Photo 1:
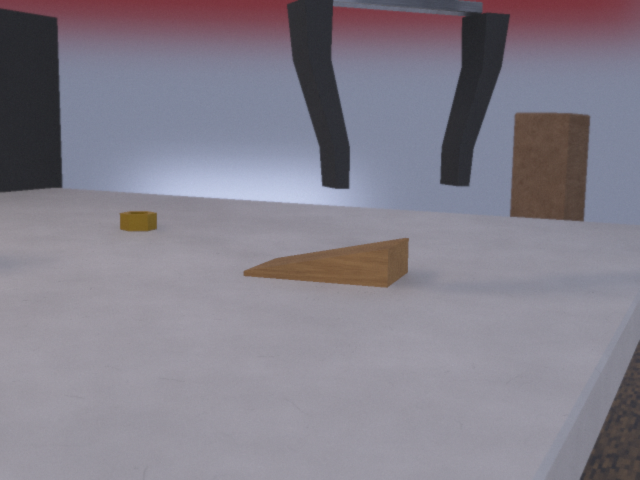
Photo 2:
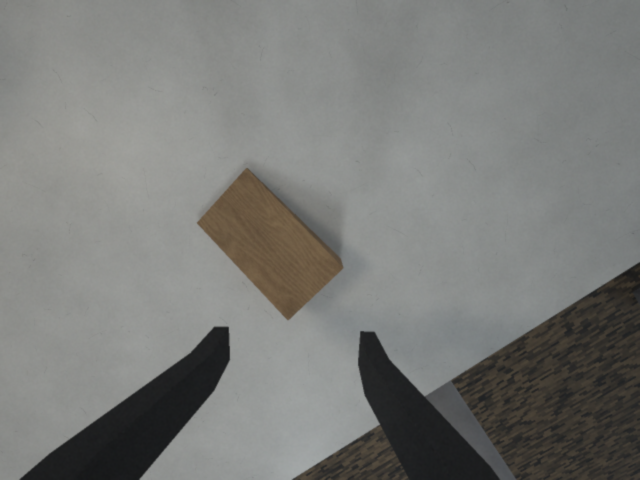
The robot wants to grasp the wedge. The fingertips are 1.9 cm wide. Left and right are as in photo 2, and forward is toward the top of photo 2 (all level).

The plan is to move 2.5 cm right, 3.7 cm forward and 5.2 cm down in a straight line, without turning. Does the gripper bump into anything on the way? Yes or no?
Yes
